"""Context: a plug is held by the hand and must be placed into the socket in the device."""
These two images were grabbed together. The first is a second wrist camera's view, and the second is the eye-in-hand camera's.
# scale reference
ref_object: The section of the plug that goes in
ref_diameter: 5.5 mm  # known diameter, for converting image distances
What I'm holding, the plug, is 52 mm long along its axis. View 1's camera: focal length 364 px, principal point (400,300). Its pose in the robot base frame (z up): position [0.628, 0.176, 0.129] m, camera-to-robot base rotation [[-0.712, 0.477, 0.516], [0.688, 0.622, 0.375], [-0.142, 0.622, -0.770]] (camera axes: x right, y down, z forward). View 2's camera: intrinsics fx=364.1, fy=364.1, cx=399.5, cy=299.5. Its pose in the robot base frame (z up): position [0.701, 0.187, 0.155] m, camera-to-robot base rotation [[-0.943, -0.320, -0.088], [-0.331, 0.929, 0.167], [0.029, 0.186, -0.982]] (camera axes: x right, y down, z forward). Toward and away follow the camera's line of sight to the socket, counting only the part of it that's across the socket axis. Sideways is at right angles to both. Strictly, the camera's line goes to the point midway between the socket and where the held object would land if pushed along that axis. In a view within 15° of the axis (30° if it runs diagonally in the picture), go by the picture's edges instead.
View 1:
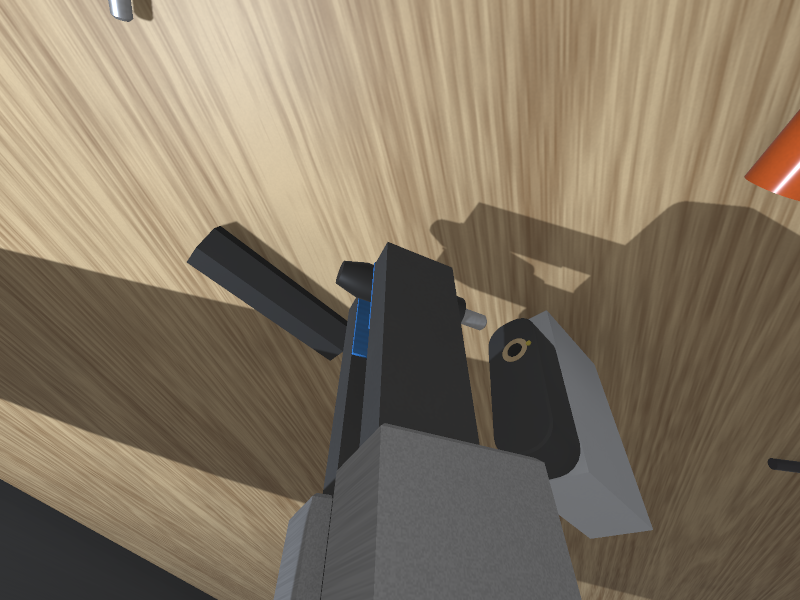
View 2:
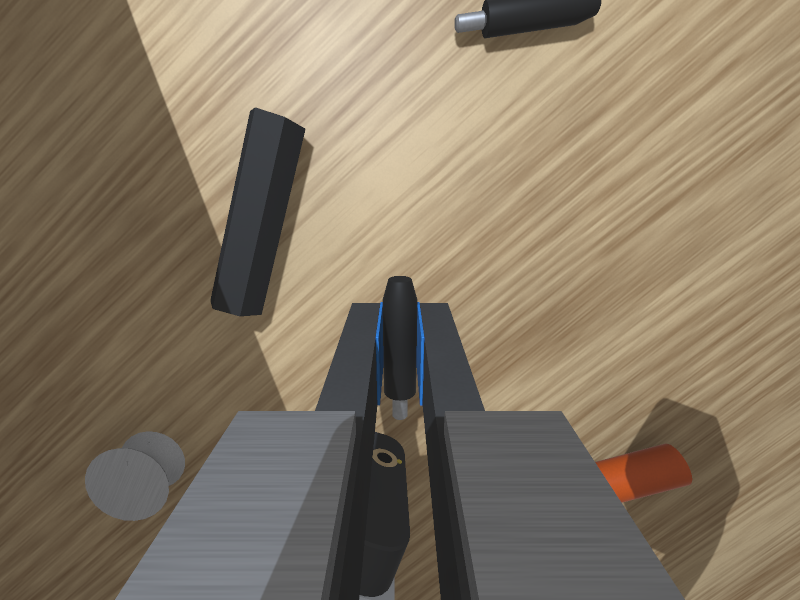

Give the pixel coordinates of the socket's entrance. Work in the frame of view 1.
(514,349)

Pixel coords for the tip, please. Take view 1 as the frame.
(483,323)

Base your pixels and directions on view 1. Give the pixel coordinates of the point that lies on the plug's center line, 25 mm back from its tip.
(419,300)

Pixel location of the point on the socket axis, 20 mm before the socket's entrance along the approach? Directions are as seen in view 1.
(481,317)

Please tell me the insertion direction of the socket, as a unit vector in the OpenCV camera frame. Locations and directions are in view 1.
[0.69, 0.62, 0.37]

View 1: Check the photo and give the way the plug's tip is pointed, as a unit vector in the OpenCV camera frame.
[0.90, 0.32, 0.31]

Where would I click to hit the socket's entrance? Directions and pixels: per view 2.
(384,457)

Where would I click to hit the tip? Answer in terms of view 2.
(399,416)

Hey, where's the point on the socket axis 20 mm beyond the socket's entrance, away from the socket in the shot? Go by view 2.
(402,411)

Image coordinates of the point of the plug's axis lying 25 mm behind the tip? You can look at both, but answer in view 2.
(399,355)

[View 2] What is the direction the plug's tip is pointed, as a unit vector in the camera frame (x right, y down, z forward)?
[0.00, 0.94, 0.35]

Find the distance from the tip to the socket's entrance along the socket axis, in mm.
18.4

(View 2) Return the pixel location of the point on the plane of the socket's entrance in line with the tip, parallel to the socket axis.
(383,460)

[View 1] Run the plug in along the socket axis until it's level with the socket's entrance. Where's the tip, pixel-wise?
(514,353)

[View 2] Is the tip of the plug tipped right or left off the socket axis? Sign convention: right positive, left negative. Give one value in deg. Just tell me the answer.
16.8

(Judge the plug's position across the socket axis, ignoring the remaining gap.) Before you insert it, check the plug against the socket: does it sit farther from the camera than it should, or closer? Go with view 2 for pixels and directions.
Closer

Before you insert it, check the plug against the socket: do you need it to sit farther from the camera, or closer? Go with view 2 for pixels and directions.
Farther

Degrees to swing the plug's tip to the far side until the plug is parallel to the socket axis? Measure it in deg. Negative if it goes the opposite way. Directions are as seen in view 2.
-14.0

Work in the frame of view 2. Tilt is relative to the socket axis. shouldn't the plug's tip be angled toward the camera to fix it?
yes

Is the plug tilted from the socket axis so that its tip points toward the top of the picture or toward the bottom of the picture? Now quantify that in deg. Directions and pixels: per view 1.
21.8 deg up

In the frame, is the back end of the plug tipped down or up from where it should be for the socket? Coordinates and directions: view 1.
down
